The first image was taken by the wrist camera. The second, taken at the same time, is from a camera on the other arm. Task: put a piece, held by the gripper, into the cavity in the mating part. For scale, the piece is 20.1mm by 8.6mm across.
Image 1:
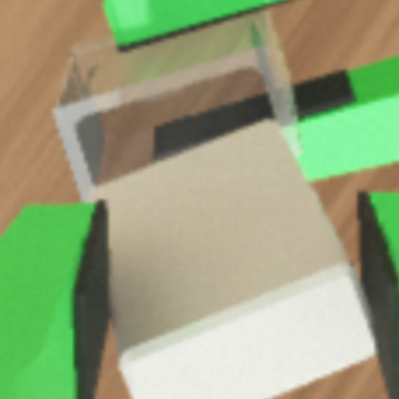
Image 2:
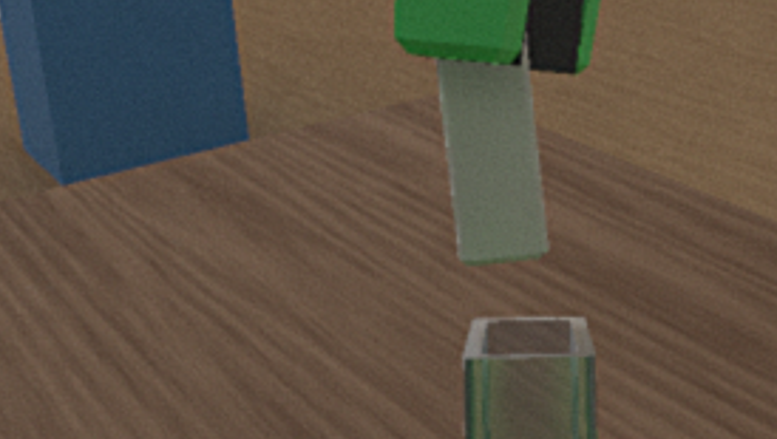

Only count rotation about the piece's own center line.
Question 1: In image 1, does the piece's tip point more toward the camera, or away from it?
away
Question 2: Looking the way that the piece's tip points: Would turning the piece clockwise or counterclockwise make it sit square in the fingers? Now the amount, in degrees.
17° clockwise
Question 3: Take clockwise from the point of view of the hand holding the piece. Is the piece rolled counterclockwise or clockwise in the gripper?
counterclockwise
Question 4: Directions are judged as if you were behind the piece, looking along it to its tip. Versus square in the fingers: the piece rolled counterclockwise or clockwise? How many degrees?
17° counterclockwise
